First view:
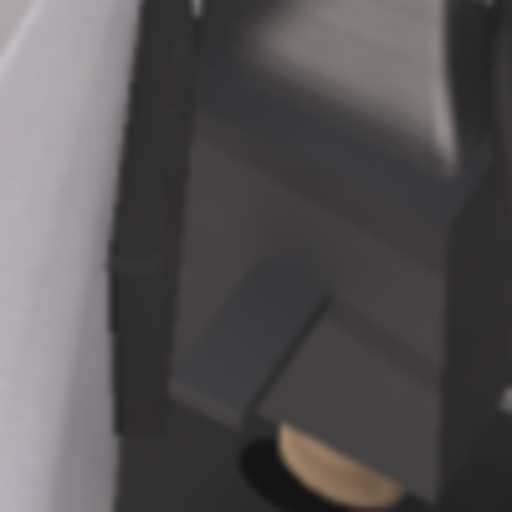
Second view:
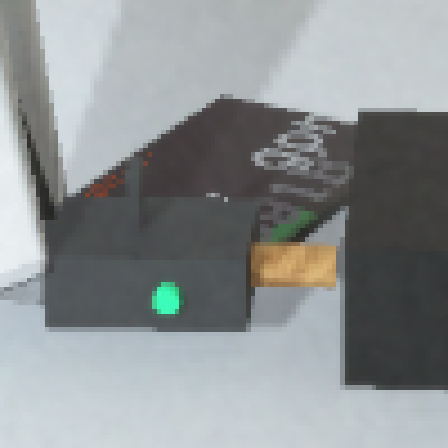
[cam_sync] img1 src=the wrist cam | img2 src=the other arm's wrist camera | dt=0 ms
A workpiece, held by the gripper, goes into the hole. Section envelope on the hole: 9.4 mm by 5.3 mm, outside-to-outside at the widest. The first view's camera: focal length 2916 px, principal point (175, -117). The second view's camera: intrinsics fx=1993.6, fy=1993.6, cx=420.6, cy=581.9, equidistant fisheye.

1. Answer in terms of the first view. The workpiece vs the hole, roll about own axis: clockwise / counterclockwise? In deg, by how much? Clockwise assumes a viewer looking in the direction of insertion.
0°
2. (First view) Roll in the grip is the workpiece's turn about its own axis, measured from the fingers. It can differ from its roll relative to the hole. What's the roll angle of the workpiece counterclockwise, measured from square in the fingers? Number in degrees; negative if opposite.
-30
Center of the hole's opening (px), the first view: (302, 480)
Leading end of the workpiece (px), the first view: (343, 467)
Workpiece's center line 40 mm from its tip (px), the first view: (342, 84)
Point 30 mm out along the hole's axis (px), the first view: (296, 208)
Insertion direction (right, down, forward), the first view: [0.04, 0.68, 0.73]
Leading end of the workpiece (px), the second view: (336, 266)
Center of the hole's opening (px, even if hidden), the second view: (347, 265)
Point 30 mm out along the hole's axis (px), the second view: (132, 260)
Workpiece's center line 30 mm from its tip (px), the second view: (123, 261)
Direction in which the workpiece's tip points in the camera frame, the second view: [1.00, 0.03, 0.00]
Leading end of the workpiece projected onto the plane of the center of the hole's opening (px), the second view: (347, 267)
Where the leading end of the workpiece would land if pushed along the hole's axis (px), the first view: (343, 480)
